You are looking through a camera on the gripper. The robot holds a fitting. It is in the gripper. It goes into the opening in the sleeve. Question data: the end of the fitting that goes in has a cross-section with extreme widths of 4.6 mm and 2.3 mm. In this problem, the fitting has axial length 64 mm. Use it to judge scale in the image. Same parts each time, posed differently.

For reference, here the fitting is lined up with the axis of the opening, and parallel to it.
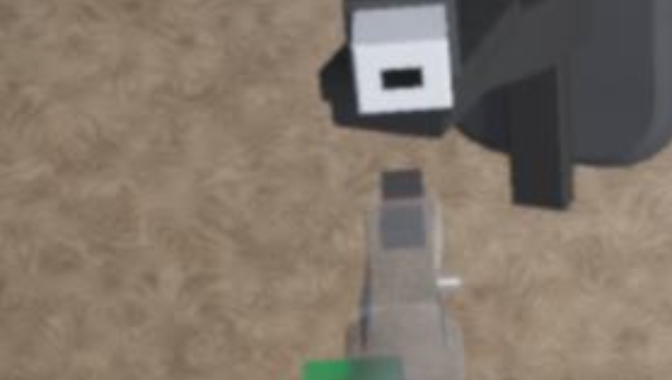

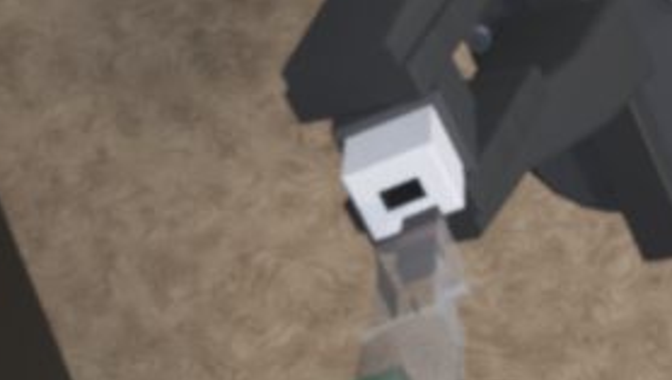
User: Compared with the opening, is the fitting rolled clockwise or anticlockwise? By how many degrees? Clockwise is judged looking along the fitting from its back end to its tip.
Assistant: 1.2° anticlockwise
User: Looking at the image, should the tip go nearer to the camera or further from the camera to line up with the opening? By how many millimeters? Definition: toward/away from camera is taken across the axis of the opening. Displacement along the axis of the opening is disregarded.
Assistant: 2.3 mm further
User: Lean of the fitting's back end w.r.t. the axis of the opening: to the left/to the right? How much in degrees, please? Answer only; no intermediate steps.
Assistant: 2.1° left
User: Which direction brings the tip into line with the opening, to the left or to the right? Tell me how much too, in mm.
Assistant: 2.6 mm left
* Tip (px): (424, 218)
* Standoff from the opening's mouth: 9.8 mm

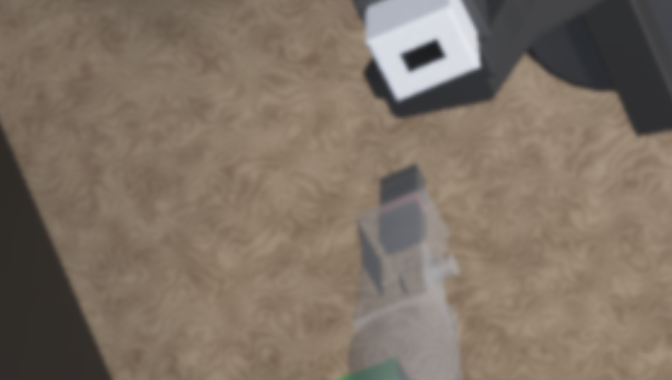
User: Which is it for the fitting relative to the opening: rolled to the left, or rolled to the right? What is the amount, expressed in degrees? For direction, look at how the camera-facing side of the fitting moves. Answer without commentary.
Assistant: 1.3° left
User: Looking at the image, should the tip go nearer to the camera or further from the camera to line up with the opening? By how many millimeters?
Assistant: 0.7 mm nearer
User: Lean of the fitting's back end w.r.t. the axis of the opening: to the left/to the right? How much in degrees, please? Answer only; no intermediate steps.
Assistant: 0.3° left
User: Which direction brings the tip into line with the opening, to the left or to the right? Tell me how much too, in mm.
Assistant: 2.8 mm right
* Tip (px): (402, 177)
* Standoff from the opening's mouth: 29.7 mm

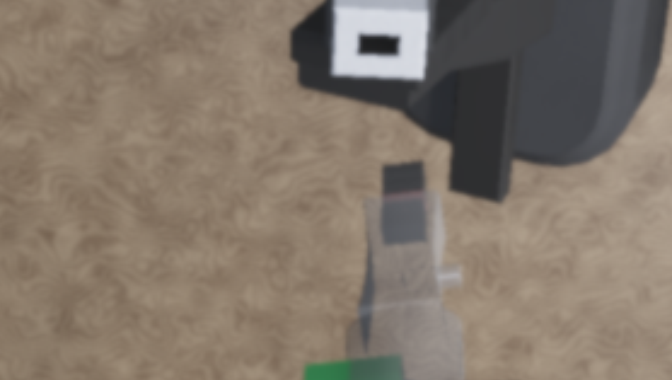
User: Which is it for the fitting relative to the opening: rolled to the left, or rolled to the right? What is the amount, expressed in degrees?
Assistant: 11.3° left
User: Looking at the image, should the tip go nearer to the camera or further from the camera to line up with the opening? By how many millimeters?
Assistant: 1.8 mm nearer
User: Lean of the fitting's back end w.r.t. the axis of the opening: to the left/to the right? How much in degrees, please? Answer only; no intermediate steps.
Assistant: 0.3° left
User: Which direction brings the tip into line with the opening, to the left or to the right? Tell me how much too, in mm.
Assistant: 3.2 mm left
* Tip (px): (404, 170)
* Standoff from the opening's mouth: 28.3 mm

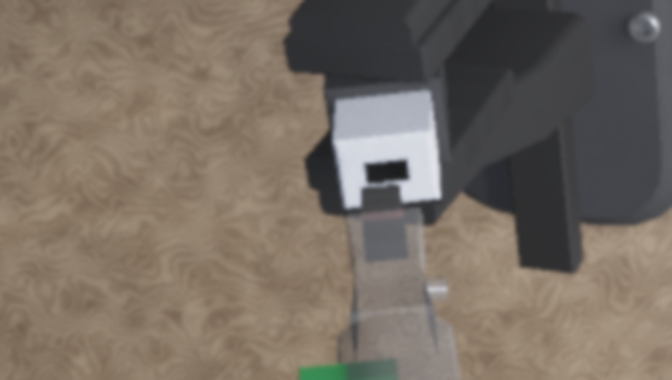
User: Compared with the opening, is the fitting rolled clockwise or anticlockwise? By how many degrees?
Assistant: 2.4° clockwise
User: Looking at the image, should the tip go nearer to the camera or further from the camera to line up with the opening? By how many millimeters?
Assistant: 4.2 mm further
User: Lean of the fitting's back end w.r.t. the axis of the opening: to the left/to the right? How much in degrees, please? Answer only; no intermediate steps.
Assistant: 3.1° right
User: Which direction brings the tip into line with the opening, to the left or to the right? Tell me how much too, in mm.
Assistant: 0.7 mm right
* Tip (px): (380, 193)
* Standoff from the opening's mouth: 12.1 mm

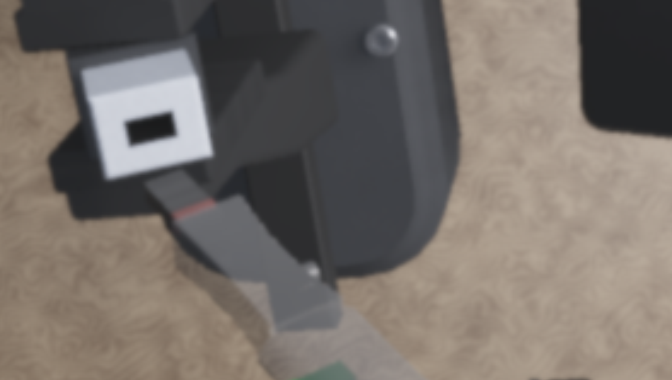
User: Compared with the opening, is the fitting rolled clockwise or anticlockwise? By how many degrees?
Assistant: 2.6° clockwise
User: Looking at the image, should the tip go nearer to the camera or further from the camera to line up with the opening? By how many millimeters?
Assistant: 5.7 mm nearer
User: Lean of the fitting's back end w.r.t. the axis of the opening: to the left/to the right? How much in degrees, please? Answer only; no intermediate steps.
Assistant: 17.9° right
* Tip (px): (163, 184)
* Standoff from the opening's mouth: 2.1 mm

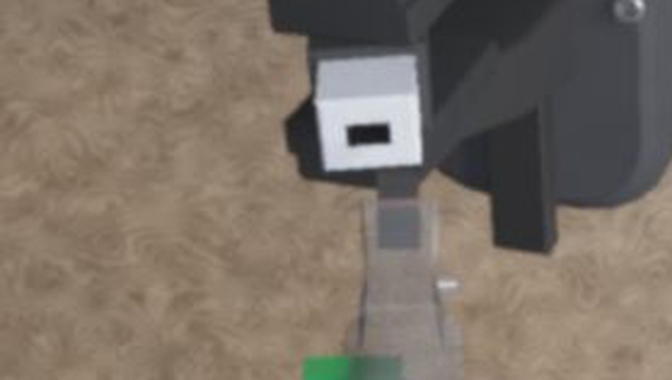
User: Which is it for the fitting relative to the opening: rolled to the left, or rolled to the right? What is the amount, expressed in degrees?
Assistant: 3.9° right
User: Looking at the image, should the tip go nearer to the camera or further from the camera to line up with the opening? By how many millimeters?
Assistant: 1.1 mm further
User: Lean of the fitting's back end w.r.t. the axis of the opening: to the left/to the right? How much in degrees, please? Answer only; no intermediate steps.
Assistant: 0.7° right
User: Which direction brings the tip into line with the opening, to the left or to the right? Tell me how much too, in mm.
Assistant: 3.5 mm left
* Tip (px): (397, 178)
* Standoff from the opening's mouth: 12.0 mm

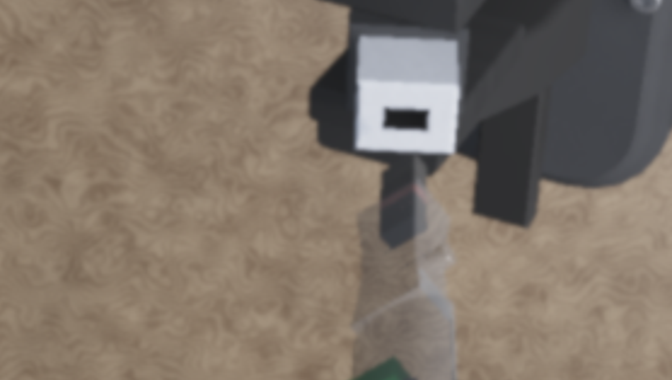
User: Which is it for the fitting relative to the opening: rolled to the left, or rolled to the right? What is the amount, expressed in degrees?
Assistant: 38.2° left
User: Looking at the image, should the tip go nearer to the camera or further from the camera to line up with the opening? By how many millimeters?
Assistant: 0.0 mm
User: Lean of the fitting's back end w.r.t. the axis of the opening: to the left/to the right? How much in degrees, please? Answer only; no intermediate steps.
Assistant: 0.0°
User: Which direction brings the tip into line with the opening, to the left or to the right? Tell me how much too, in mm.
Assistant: 0.3 mm right
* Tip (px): (403, 168)
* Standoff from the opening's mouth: 10.4 mm
